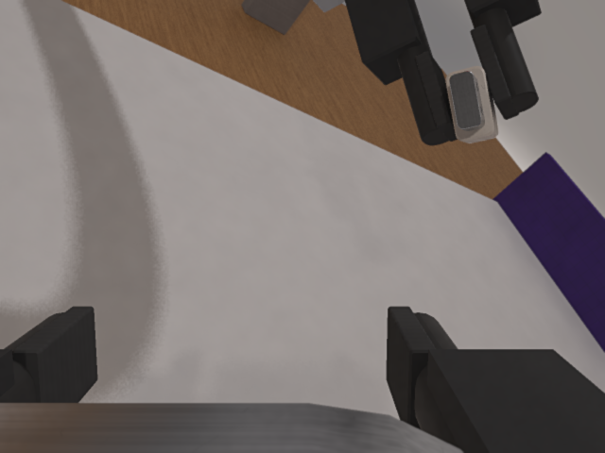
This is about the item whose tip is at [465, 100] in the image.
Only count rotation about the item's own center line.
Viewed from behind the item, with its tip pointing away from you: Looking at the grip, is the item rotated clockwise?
no

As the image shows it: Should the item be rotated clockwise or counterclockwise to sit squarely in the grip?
counterclockwise

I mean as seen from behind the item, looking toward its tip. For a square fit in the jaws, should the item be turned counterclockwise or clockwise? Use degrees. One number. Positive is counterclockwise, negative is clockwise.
-9

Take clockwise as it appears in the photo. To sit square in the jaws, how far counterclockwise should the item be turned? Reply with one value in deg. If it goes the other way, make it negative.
9
